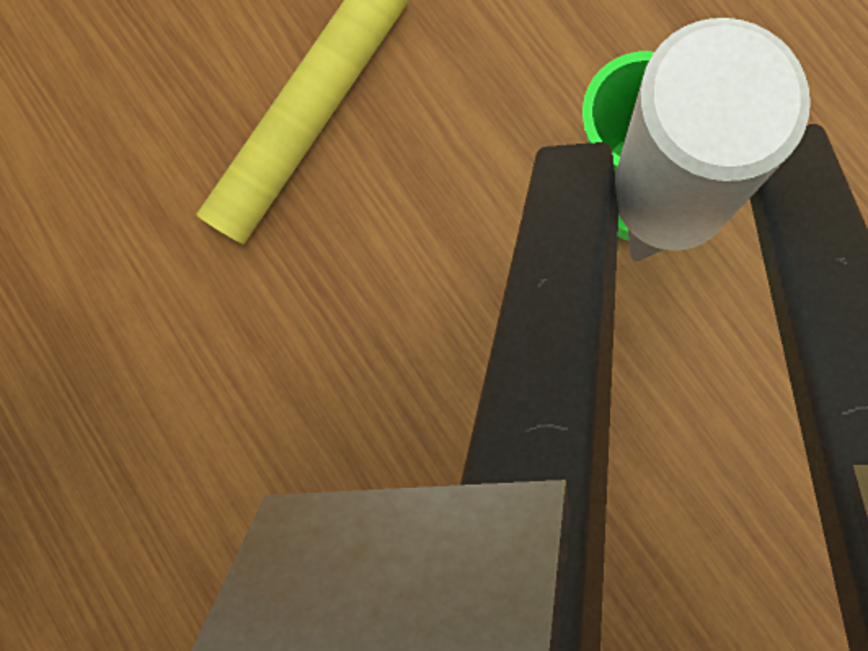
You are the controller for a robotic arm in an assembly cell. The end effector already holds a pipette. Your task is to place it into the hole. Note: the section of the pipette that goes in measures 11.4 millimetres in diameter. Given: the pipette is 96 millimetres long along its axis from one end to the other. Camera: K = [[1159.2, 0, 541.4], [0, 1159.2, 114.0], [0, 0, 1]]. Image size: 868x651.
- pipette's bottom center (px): (637, 254)
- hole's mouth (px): (645, 111)
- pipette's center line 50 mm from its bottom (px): (669, 197)
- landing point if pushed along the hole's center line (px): (637, 255)

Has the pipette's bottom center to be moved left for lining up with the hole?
no

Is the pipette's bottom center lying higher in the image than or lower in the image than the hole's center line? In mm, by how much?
lower, 24.6 mm

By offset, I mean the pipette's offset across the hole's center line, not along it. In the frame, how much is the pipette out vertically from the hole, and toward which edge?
24.6 mm, toward the bottom edge

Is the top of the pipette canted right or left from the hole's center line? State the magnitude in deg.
right, 5 degrees

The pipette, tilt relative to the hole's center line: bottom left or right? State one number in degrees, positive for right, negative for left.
-5
